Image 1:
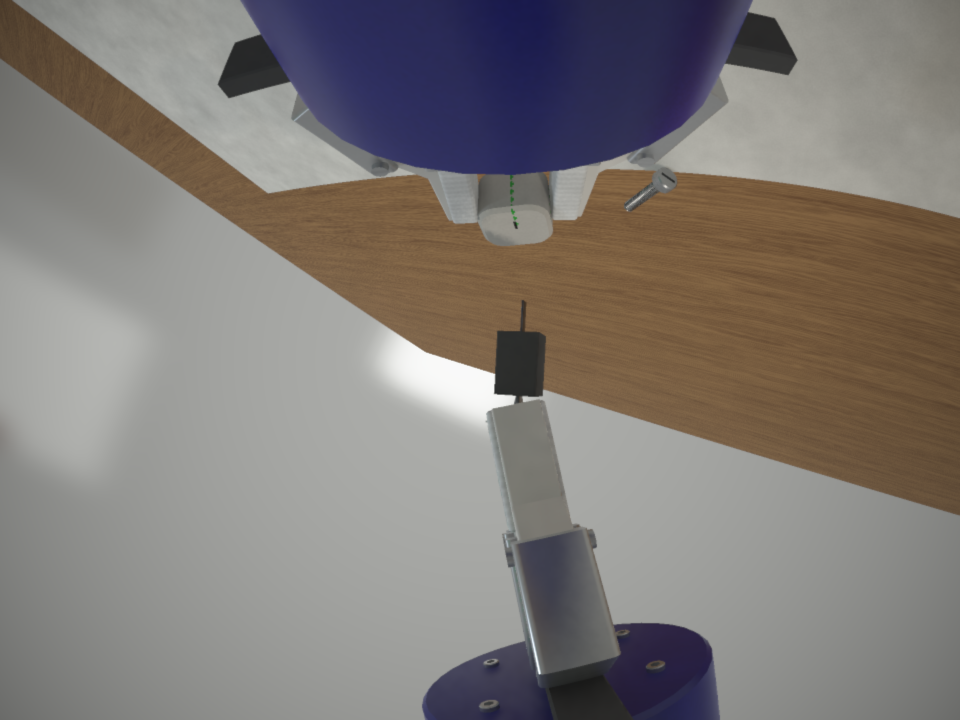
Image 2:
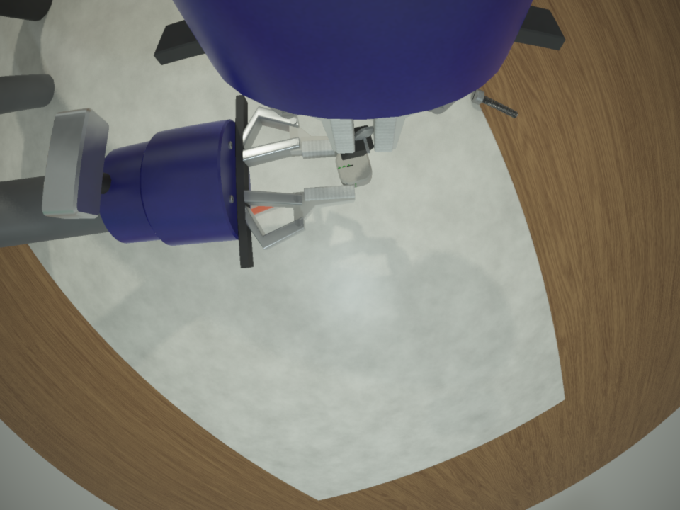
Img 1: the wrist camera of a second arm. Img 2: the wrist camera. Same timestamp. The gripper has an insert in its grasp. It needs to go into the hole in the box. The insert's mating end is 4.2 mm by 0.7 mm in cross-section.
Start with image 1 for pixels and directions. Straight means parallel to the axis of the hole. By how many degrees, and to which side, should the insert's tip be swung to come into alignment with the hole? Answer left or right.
3 degrees, left

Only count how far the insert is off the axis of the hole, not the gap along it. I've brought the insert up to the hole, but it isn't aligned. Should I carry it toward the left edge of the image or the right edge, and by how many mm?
The left edge, 2 mm

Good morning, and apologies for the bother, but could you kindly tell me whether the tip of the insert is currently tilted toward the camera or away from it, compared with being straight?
Toward
